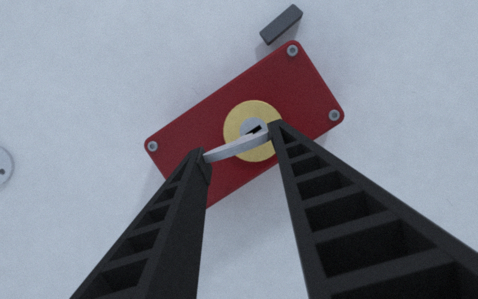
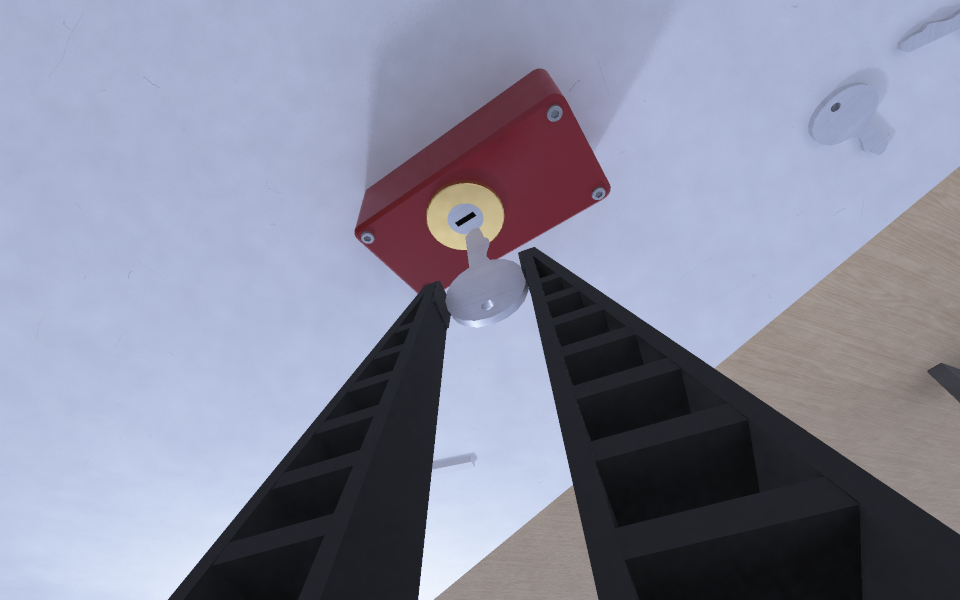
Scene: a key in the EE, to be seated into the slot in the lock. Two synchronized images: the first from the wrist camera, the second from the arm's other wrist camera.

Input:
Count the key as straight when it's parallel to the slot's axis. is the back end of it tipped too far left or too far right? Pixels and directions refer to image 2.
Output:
right
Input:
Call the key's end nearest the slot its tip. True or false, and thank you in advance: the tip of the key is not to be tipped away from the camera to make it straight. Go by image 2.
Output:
True
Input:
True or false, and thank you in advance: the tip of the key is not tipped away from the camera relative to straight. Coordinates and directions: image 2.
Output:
False
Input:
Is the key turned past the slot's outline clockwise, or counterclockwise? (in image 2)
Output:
clockwise
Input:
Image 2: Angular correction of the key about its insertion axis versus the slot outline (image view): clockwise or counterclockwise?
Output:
counterclockwise
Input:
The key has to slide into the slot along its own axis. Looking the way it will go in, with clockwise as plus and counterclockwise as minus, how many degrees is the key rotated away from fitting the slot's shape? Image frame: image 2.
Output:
+14°
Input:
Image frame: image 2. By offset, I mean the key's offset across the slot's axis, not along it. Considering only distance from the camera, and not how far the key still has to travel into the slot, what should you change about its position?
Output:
Move it farther from the camera
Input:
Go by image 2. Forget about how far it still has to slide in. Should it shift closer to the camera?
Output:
No
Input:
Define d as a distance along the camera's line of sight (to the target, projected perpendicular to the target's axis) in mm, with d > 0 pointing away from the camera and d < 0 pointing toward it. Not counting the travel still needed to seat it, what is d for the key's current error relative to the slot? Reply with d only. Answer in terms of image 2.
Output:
-2.0
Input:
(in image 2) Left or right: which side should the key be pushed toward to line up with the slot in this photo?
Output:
left
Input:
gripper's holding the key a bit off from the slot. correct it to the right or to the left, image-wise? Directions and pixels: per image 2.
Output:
to the left
